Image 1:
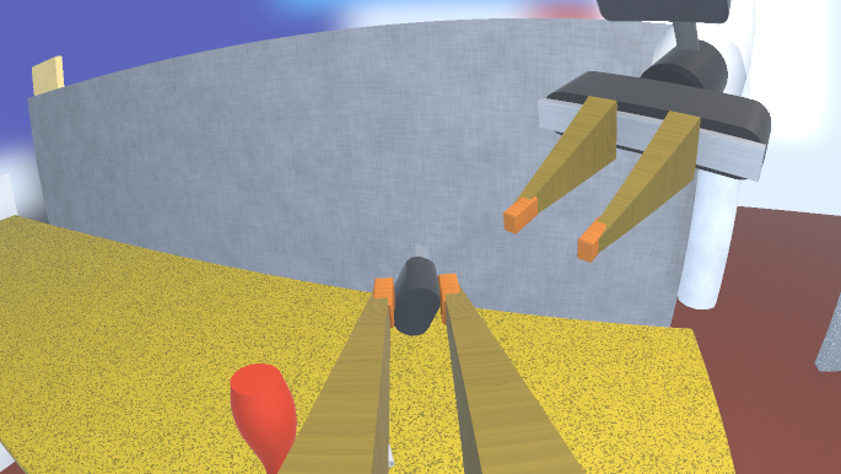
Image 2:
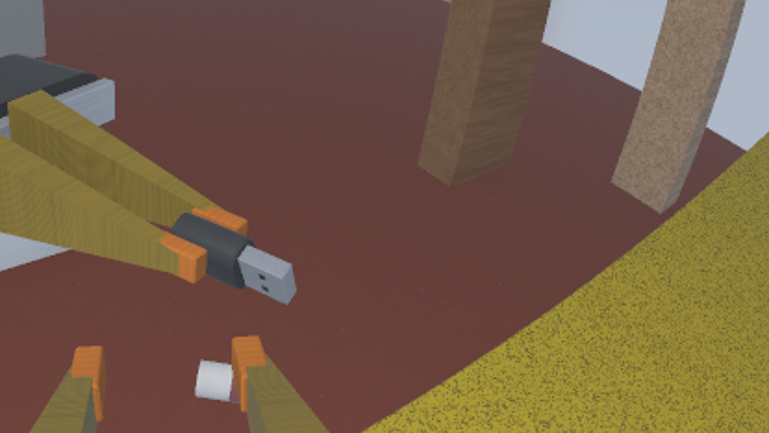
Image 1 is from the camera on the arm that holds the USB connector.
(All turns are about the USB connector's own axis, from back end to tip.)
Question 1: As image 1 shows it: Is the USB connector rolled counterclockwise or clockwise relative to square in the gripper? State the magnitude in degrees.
Clockwise, 26°
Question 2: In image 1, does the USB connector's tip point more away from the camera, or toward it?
Away
